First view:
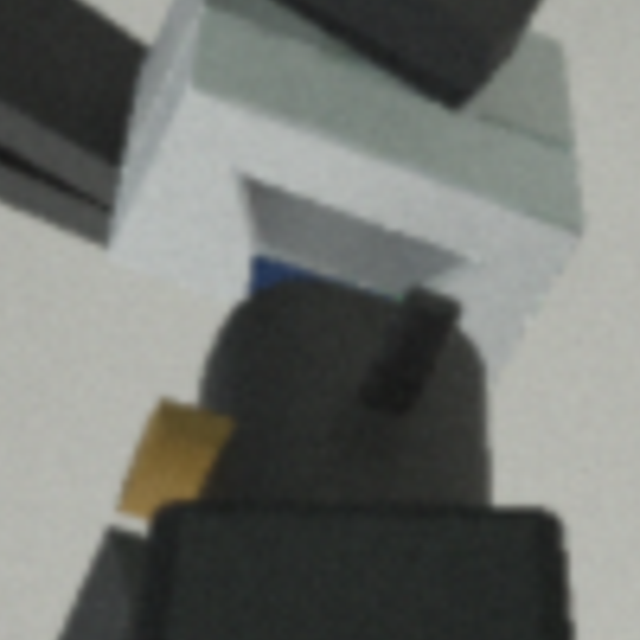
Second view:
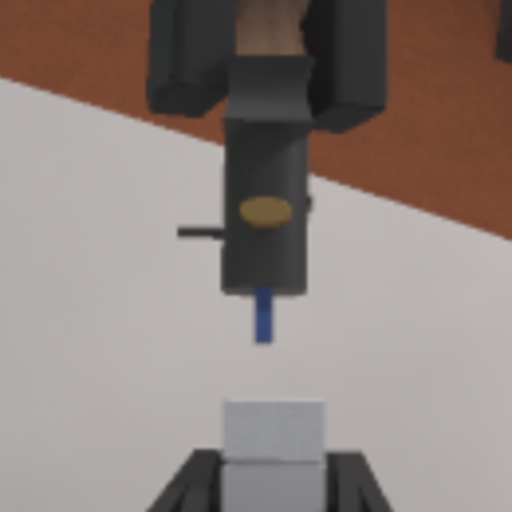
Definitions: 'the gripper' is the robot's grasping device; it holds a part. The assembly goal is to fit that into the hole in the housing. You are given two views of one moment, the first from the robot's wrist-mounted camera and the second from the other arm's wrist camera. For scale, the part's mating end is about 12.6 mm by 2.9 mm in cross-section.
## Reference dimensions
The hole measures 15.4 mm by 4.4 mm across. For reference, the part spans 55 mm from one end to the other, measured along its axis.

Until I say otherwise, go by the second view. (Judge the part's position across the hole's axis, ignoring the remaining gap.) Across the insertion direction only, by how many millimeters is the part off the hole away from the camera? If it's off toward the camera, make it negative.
-0.6 mm
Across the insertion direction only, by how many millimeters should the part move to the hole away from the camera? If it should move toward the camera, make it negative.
+0.6 mm
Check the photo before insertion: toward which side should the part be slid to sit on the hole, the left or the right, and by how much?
The right, 2.1 mm
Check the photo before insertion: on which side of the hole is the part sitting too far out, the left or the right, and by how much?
The left, 2.1 mm
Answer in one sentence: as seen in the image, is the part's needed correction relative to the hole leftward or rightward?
Its needed correction is rightward.
